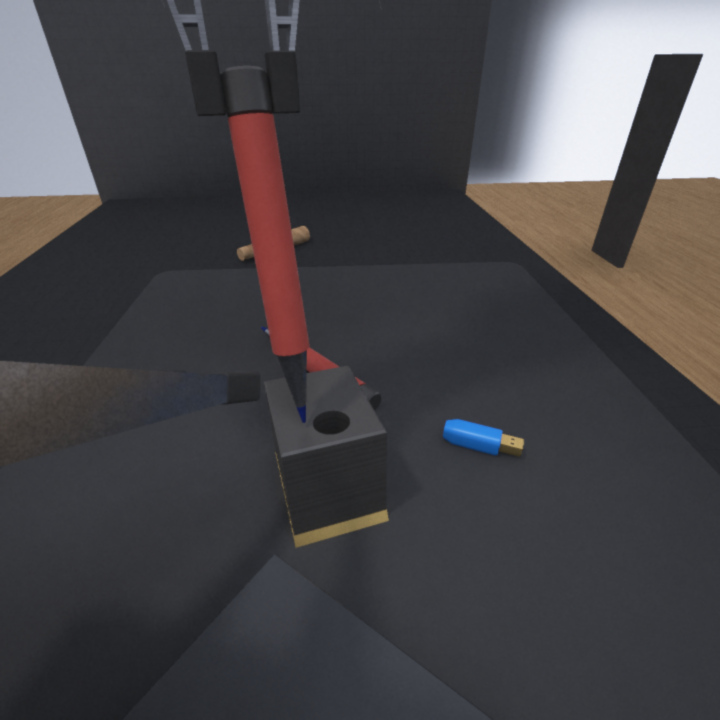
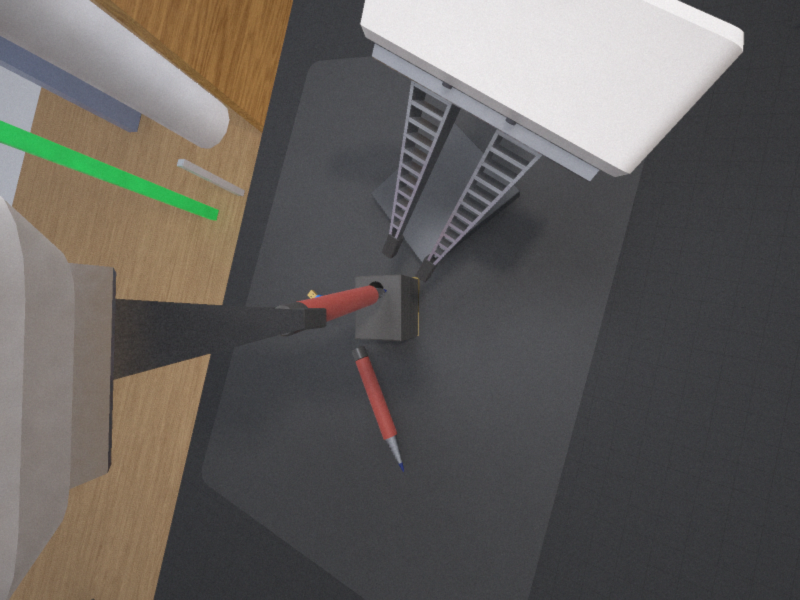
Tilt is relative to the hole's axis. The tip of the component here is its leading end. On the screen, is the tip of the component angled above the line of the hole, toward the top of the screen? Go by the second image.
Yes
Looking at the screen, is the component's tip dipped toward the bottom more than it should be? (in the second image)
No
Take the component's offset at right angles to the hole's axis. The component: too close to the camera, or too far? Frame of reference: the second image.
Too close
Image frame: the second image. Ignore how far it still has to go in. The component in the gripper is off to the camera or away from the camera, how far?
To the camera, 11.9 mm.
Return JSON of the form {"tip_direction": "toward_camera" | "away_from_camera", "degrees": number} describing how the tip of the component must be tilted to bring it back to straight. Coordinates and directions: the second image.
{"tip_direction": "toward_camera", "degrees": 3}
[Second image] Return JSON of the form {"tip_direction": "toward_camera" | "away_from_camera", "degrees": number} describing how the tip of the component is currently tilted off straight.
{"tip_direction": "away_from_camera", "degrees": 3}
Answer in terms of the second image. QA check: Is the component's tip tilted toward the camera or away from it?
The tip is tilted 3° away from the camera.
